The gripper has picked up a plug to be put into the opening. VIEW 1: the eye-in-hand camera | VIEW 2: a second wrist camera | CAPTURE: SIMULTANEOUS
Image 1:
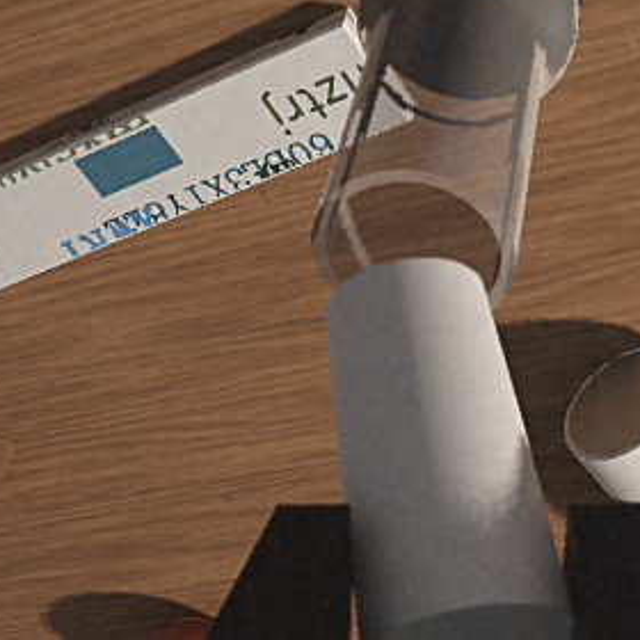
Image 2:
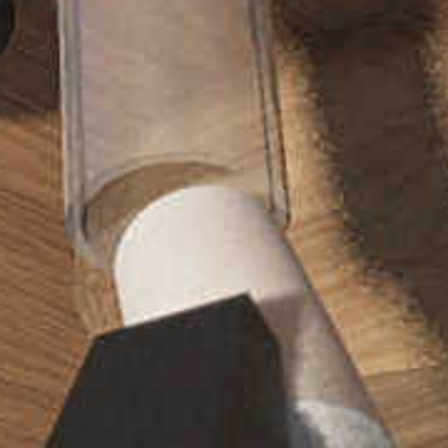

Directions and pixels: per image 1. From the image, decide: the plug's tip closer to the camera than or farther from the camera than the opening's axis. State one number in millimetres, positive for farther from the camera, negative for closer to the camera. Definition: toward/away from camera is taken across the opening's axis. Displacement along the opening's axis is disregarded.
2.0

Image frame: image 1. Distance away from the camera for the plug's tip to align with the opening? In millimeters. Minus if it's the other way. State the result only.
-2.0

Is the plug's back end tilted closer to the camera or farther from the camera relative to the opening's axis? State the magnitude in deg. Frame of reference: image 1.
14 deg farther

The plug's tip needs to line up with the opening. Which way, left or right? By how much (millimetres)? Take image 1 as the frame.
0.4 mm left

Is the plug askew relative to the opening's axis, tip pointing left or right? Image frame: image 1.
left

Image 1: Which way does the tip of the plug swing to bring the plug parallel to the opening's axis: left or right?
right

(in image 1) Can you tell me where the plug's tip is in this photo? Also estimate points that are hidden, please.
[404, 303]

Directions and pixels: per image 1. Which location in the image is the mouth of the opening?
[412, 252]

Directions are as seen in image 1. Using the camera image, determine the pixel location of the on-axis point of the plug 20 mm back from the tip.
[440, 491]

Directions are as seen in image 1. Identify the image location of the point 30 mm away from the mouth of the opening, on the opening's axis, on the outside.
[360, 478]

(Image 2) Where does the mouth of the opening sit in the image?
[178, 221]

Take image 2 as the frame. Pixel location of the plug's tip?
[201, 263]

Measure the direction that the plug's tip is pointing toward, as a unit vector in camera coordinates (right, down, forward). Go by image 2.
[-0.20, -0.64, 0.74]

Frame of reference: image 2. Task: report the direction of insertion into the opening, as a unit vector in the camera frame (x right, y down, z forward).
[-0.06, -0.90, 0.43]

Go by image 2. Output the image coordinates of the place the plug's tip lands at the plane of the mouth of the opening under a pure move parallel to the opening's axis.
[198, 215]

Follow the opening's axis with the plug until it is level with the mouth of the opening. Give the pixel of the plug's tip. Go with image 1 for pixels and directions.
[412, 268]

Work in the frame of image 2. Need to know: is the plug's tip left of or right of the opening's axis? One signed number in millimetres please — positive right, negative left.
1.9

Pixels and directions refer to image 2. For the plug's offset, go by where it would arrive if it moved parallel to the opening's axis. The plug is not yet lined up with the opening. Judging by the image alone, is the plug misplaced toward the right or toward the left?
Toward the right

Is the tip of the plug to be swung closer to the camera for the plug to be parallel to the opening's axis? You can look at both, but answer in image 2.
yes

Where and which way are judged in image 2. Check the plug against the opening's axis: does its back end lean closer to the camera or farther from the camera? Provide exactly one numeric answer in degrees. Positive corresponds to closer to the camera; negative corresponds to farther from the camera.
23
